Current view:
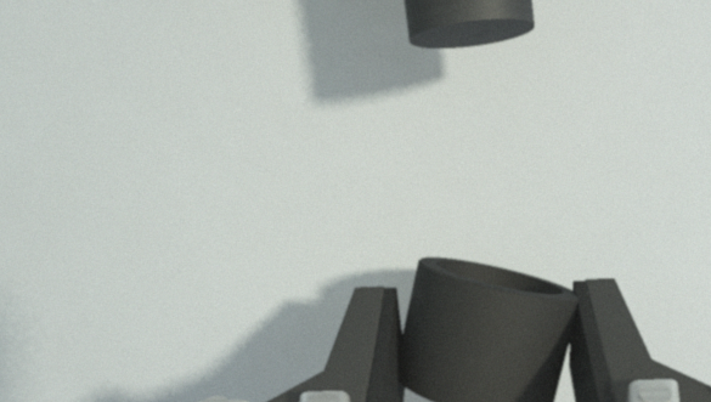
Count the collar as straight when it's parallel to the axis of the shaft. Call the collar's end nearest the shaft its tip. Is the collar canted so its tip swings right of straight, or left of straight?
Right
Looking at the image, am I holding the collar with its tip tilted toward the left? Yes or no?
No
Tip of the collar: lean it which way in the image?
Left
